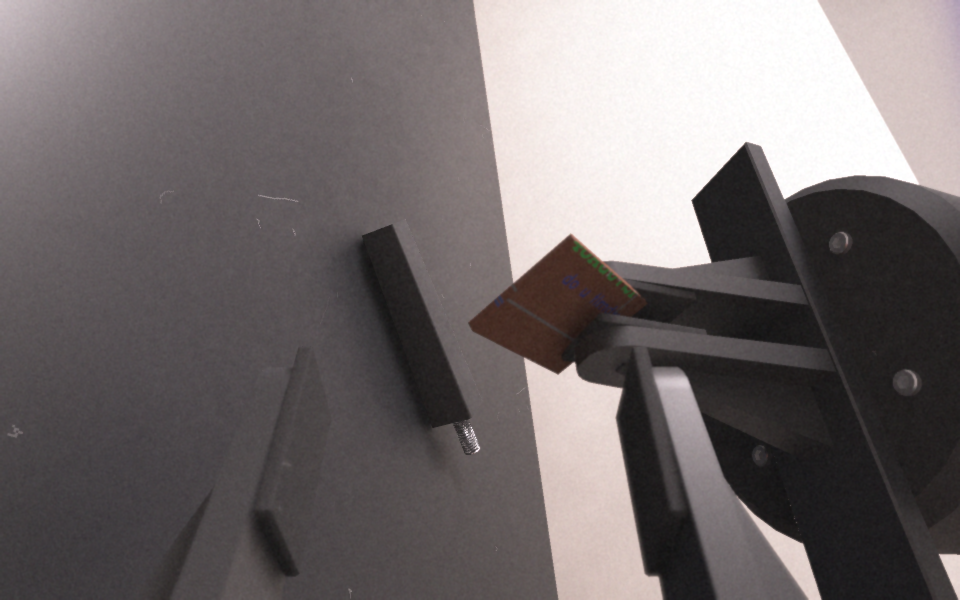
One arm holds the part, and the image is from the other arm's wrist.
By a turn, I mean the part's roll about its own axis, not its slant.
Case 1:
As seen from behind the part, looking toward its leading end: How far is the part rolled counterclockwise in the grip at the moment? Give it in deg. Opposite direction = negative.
-19.7
